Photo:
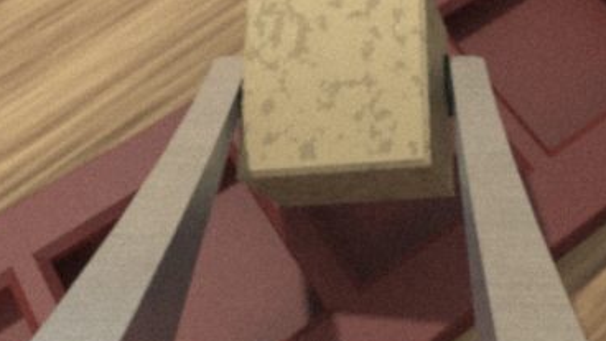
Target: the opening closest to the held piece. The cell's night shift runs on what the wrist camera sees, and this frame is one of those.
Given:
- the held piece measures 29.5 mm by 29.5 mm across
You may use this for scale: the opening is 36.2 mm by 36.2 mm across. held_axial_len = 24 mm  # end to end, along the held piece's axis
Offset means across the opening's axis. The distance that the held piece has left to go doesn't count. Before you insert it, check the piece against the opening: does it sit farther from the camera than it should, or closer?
Closer

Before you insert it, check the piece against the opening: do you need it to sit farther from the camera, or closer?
Farther

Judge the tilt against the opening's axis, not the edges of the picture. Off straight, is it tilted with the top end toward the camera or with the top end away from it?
Top toward

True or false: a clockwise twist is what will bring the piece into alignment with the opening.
False

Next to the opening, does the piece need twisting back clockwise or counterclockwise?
counterclockwise

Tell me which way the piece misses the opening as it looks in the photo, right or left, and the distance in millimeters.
Left, 3.4 millimeters

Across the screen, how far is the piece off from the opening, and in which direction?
3.4 mm to the left

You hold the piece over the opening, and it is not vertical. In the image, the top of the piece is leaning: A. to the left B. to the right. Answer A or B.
A
